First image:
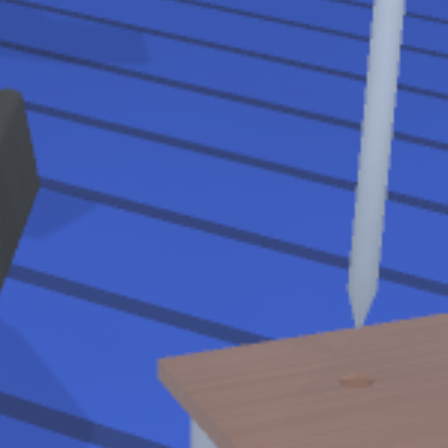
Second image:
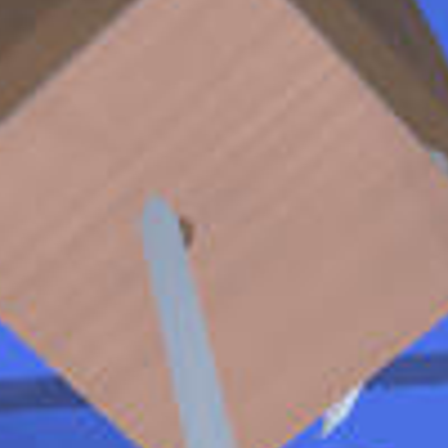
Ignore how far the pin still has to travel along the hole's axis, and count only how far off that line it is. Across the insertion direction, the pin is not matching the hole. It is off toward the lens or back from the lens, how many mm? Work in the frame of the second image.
Toward the lens, 6.5 mm.

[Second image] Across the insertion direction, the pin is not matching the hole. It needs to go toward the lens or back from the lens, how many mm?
Back from the lens, 6.5 mm.

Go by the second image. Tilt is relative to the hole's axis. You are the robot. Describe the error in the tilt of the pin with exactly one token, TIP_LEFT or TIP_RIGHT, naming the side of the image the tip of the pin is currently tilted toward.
TIP_LEFT

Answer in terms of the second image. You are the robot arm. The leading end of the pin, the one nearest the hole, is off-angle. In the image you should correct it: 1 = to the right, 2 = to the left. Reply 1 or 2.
1

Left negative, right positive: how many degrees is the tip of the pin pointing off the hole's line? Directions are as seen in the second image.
-8°

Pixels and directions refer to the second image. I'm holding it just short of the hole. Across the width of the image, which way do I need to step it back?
To the right.

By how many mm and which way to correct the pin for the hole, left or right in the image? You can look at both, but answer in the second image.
2.2 mm right

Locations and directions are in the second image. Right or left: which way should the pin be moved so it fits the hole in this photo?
right

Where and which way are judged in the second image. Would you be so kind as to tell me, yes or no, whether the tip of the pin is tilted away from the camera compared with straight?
No
